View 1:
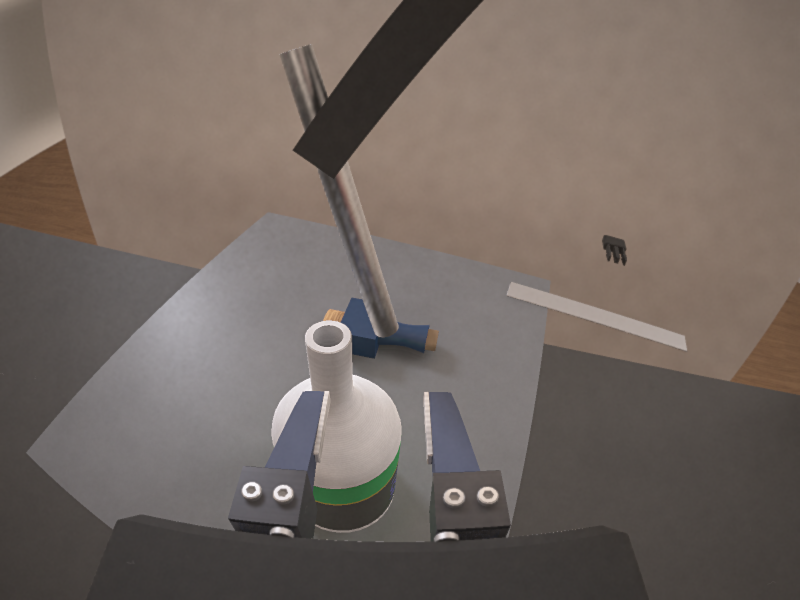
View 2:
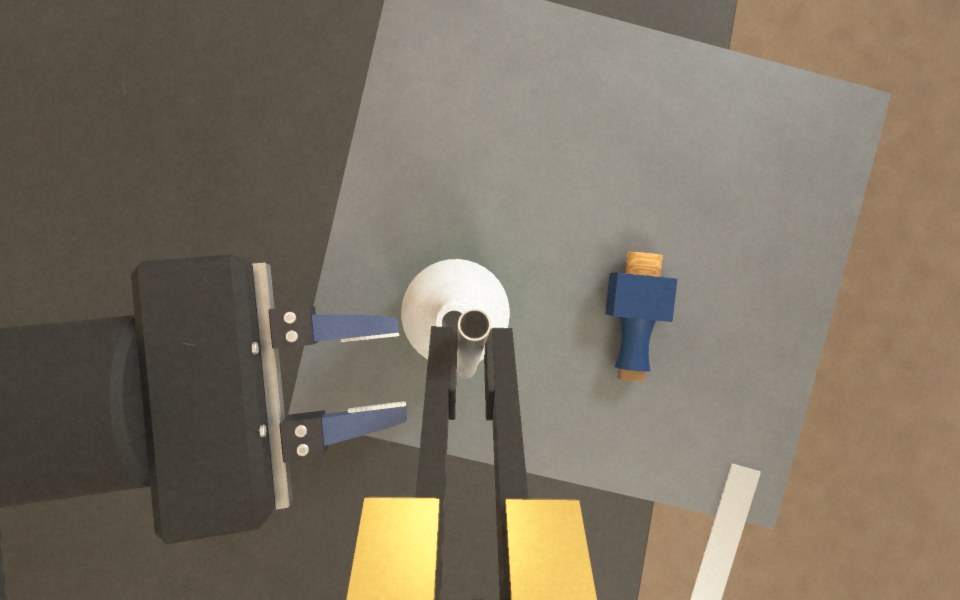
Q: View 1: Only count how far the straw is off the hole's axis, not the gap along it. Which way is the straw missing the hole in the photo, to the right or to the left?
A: It's missing it to the right.
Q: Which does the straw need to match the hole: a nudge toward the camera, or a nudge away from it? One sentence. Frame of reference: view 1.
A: It needs a nudge toward the camera.
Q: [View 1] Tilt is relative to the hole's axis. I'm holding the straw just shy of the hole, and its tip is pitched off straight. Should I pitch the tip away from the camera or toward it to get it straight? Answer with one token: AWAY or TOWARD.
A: AWAY
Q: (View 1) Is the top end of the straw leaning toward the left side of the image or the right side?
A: Left side
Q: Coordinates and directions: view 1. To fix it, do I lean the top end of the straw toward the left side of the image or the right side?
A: Right side
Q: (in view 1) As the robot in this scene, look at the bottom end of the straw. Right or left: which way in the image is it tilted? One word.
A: right
